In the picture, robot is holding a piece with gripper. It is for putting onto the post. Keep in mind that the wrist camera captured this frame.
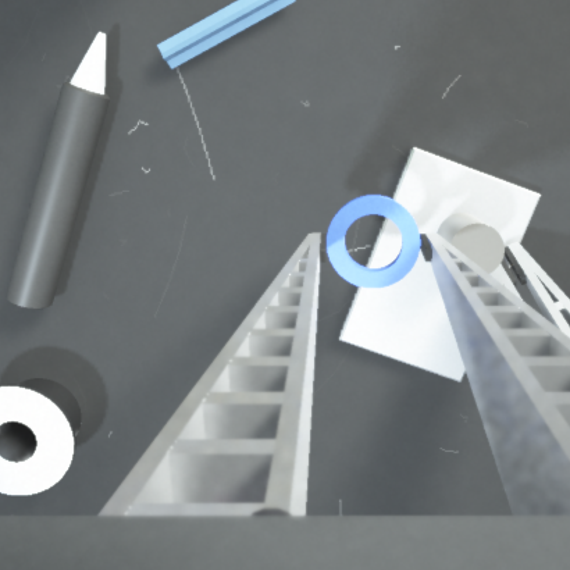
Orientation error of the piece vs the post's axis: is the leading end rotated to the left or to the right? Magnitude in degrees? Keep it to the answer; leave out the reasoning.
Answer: right, 4°

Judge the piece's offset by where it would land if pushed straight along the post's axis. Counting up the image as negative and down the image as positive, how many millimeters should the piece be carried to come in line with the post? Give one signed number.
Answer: +3.5 mm

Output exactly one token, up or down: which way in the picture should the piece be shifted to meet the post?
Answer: down
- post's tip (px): (477, 250)
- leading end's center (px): (373, 240)
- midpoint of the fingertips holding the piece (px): (372, 239)
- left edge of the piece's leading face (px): (327, 239)
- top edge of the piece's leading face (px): (373, 195)
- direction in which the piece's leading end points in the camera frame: [0.06, -0.16, 0.99]
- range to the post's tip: 18.6 cm
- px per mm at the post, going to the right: 3.2
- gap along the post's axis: 1.1 mm
